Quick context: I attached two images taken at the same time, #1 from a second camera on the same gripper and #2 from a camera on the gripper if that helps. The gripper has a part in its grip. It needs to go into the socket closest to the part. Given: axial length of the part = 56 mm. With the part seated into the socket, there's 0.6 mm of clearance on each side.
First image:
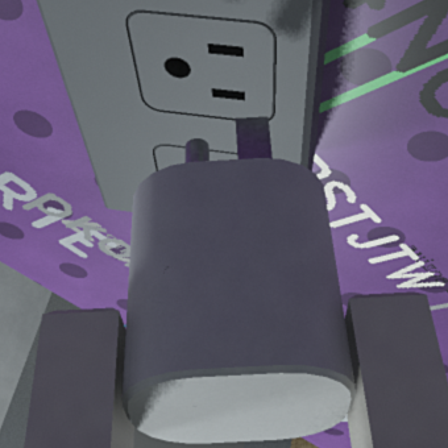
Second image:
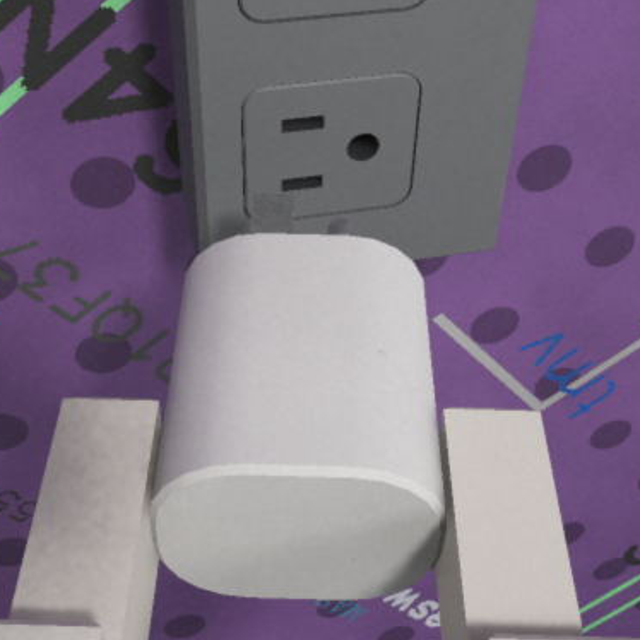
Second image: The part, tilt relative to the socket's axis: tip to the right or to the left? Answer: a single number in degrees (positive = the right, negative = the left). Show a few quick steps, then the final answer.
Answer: Tip at (305, 226)
50 mm back along its center line: (298, 498)
If it were straight, that would be at (393, 481)
The difference has a component of 94.8 px to the left
At about 8.13 px/mm, that's 94.8 / 8.13 = 11.7 mm
Its tail end leans asin(11.7 / 50) = 14° that way, so its tip points to the right
Answer: 14
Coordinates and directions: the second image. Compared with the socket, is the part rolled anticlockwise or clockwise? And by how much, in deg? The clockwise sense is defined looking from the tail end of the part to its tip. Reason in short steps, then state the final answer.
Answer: Across its tip, its midline runs from (254, 225) to (356, 227)
Matched to the socket, that would run from (254, 225) to (356, 227)
So it's rolled about 0°
Answer: 0°
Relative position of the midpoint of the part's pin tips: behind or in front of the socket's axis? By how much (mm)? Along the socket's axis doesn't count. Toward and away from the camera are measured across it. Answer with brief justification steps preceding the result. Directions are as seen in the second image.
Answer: The second image: tip at (305, 226), socket at (330, 151)
The first image: tip at (226, 143), socket at (203, 70)
Let g be the gap along the axis, d the offset away from the second image's camera, and s the offset to the right in the second image
s ≈ -8.4 mm
In the second image it looks 9.6 mm out along the axis: 0.61 g + 0.79 d + 0.03 s = 9.6
In the first image it looks 12.0 mm out along the axis: 0.71 g - 0.58 d + 0.4 s = 12.0
Solving: g = 19.5 mm, d = -2.6 mm
Answer: in front, 2.6 mm
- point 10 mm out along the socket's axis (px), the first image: (193, 104)
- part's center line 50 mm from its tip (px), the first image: (237, 375)
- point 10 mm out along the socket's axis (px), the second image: (344, 184)
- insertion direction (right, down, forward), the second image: [-0.21, -0.61, 0.76]
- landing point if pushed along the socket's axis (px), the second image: (281, 157)
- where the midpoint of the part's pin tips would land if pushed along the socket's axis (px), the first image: (243, 74)
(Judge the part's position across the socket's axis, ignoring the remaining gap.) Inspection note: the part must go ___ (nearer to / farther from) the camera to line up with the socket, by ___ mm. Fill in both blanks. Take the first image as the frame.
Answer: Farther from, 2.2 mm
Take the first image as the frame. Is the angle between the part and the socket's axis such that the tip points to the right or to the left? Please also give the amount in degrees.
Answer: left, 12°
